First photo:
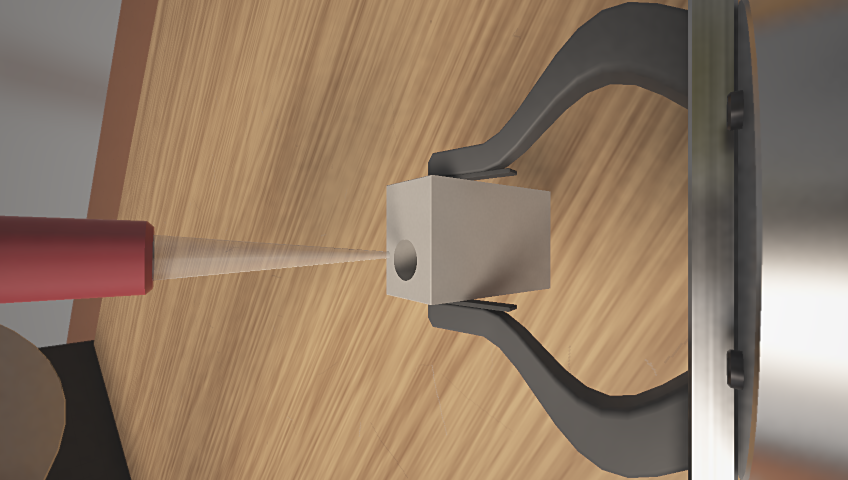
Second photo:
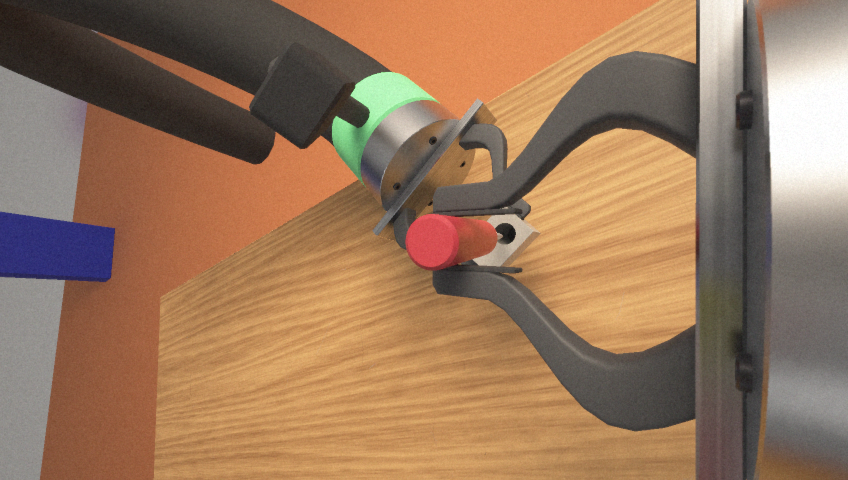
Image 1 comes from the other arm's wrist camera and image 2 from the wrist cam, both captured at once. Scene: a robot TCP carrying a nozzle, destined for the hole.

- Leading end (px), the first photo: (388, 254)
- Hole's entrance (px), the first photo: (404, 260)
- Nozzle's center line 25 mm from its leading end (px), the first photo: (290, 256)
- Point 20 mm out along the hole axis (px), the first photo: (334, 262)
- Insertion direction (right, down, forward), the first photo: [0.80, 0.00, 0.60]
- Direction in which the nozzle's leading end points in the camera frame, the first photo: [0.81, 0.01, 0.58]
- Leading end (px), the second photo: (501, 236)
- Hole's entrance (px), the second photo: (504, 233)
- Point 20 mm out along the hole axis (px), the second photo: (497, 232)
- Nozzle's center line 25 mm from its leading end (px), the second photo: (492, 236)
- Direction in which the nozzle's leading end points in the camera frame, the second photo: [0.36, -0.02, 0.93]
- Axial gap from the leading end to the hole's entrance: 5.1 mm
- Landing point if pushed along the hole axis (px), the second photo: (502, 236)
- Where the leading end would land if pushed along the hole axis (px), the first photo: (404, 254)

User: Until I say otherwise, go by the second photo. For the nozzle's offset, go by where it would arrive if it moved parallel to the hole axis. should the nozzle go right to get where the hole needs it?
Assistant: yes

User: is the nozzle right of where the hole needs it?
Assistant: no

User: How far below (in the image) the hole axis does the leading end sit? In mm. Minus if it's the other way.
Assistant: 1.3

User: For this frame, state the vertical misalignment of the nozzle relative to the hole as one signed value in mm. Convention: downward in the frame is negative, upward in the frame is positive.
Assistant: -1.3 mm

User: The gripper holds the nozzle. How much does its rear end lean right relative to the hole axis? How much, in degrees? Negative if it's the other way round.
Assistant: 1

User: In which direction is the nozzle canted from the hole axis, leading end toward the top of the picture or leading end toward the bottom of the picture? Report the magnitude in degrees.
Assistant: 2° up

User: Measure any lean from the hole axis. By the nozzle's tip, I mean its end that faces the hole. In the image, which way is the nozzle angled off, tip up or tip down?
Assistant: Tip up
